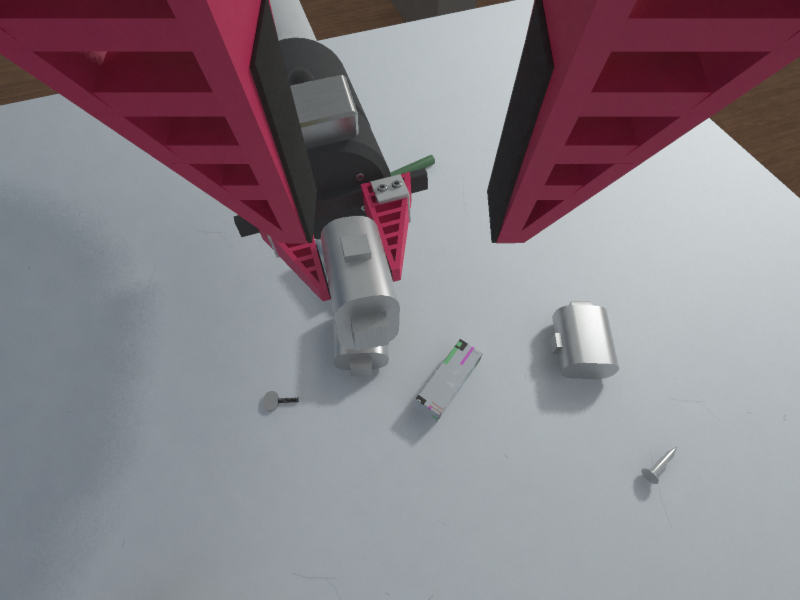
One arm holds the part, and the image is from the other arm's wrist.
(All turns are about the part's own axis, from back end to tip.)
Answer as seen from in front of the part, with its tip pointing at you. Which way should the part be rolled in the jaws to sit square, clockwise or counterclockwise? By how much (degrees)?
counterclockwise, 5°
